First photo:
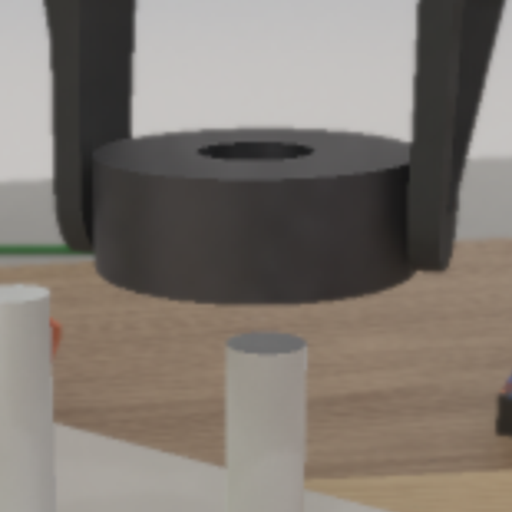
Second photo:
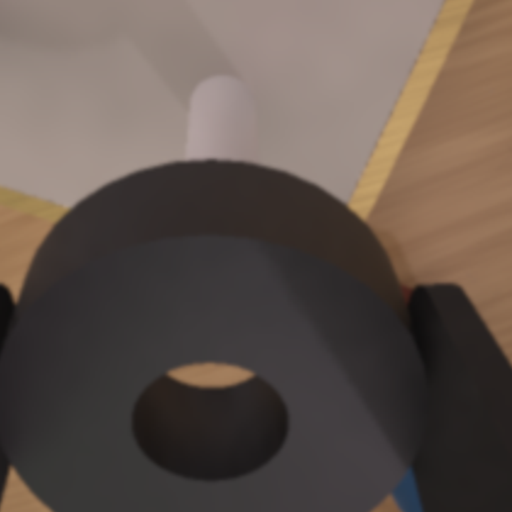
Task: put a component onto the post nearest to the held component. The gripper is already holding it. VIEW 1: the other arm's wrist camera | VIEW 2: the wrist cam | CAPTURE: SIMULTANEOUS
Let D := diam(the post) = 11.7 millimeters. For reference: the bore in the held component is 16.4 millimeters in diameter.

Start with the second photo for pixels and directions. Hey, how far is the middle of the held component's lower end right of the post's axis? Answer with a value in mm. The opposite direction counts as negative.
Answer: -1.5
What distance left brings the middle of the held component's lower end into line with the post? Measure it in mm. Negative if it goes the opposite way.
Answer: -1.5
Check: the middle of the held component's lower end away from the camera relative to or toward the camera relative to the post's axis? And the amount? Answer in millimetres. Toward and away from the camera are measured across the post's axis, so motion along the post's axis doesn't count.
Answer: Away, 1.2 mm
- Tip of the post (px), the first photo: (266, 343)
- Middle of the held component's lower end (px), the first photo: (254, 265)
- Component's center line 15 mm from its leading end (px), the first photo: (255, 160)
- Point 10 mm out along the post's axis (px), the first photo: (266, 275)
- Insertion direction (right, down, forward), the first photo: [0.02, 0.96, 0.29]
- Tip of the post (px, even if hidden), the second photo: (223, 271)
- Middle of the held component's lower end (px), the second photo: (211, 333)
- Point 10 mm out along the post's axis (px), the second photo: (223, 317)
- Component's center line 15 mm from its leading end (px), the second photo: (210, 417)
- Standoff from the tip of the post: 11.6 mm
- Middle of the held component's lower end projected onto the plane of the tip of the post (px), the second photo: (212, 279)
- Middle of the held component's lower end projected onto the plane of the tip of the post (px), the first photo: (254, 344)
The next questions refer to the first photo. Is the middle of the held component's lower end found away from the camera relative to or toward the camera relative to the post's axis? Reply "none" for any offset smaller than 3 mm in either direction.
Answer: none
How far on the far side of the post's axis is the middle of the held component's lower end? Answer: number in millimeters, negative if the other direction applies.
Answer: -0.8
